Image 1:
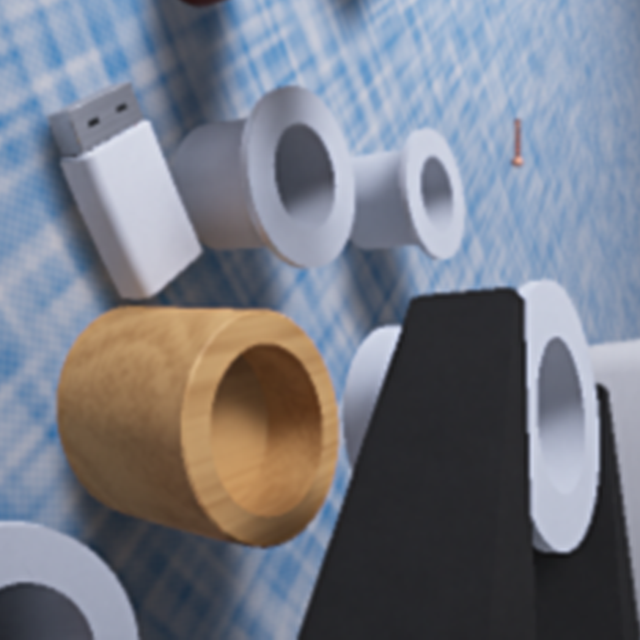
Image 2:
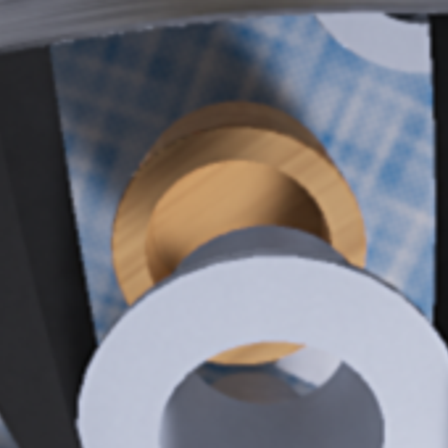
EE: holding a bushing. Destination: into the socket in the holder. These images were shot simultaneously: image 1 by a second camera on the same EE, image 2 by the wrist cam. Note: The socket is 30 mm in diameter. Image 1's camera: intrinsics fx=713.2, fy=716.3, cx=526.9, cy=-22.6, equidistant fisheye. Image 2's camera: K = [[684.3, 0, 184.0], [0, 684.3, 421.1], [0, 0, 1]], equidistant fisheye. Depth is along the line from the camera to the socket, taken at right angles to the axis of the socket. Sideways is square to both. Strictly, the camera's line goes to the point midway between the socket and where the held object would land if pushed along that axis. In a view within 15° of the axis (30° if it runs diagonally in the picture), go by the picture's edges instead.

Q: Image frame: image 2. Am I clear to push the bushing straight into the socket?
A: Not yet. Move the bushing 3.4 mm to the left and 2.1 mm nearer to the camera. Then guide it straight in.
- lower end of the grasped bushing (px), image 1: (395, 419)
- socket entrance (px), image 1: (271, 430)
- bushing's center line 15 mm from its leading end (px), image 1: (492, 418)
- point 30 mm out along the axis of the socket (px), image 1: (436, 439)
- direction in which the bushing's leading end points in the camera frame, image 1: [-0.94, 0.23, 0.24]
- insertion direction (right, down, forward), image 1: [-0.94, 0.23, 0.24]
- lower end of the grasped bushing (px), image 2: (265, 330)
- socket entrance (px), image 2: (238, 252)
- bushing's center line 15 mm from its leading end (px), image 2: (269, 390)
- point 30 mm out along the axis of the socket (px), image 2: (237, 334)
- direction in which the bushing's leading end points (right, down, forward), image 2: [0.07, -0.55, 0.83]
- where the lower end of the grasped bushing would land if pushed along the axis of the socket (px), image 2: (260, 264)
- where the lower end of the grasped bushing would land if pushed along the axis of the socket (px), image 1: (262, 411)
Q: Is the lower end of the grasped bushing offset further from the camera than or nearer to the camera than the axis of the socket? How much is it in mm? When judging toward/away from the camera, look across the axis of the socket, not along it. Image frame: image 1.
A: 2.7 mm nearer
